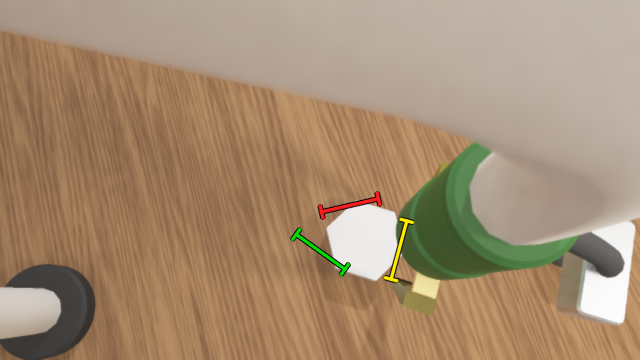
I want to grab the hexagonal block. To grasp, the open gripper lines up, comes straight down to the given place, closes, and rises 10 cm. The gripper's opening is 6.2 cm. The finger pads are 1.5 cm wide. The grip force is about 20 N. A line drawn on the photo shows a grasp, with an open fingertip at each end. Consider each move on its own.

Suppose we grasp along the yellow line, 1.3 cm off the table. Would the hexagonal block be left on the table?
Yes

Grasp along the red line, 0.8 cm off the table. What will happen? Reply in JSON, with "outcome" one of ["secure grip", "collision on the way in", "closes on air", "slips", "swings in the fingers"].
{"outcome": "slips"}
